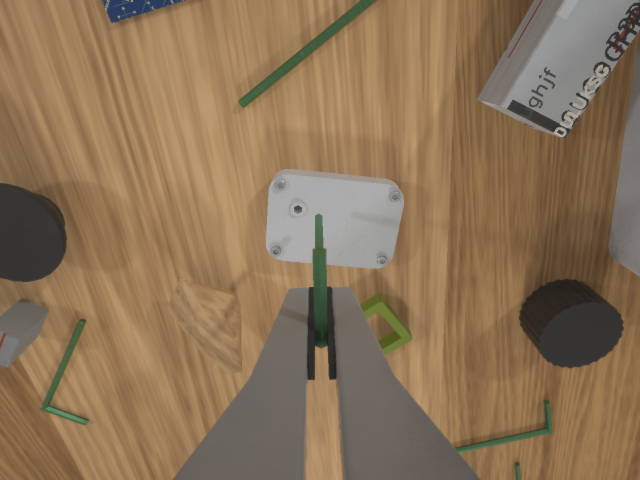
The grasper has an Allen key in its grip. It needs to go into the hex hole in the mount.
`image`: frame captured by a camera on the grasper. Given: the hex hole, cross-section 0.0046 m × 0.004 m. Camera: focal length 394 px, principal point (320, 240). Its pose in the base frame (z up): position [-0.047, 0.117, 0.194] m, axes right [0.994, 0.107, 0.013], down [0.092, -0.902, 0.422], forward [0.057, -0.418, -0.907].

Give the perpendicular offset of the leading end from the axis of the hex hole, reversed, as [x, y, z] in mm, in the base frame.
[-10.0, -1.4, 0.0]
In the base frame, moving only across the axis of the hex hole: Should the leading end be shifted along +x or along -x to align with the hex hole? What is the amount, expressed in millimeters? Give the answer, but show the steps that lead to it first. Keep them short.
Move right ≈ -10.0 mm, along [1.00, 0.06, 0.00]
Move farther from the camera ≈ 0.8 mm, along [0.06, -1.00, 0.00]
x: -10.0 × 1.0 + 0.8 × 0.06 = -10.0 mm
Answer: 10.0 mm -x
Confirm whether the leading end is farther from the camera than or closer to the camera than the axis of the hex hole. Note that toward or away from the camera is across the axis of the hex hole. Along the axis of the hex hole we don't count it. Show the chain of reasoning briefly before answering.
Leading end at (318, 217), hex hole at (297, 209)
Gap along the axis ≈ 11.2 mm
Pushed straight in, it lands at (318, 208)
Its miss has a component of 1.6 px closer to the camera
Scale that way ≈ 1.91 px/mm
Offset = 1.6 / 1.91 = 0.8 mm
Answer: Closer
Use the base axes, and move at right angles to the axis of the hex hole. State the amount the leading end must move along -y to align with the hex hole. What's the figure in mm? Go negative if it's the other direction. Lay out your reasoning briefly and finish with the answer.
Move right ≈ -10.0 mm, along [1.00, 0.06, 0.00]
Move farther from the camera ≈ 0.8 mm, along [0.06, -1.00, 0.00]
y: -10.0 × 0.06 + 0.8 × -1.0 = -1.4 mm
Answer: 1.4
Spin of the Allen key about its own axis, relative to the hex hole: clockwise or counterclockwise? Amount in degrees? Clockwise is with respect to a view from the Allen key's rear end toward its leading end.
Unclear from this view: probably between 15° clockwise and 16° counterclockwise. I'd look again from closer, or from another side.
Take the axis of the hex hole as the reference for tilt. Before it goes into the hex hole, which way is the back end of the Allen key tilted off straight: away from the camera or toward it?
The back end is tilted 3° away from the camera.
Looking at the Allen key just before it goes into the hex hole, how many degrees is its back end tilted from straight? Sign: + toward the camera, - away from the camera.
-3°
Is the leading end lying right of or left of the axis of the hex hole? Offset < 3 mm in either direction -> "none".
Right
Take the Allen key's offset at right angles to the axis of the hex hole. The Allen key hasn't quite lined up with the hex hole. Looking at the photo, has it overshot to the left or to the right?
It has overshot to the right.
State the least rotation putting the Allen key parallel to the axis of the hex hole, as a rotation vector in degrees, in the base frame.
[-3, 0, 0]
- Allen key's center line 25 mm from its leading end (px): (319, 242)
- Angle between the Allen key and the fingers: 2°
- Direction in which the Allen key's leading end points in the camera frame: [-0.01, -0.47, 0.88]
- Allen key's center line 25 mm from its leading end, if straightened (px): (319, 239)
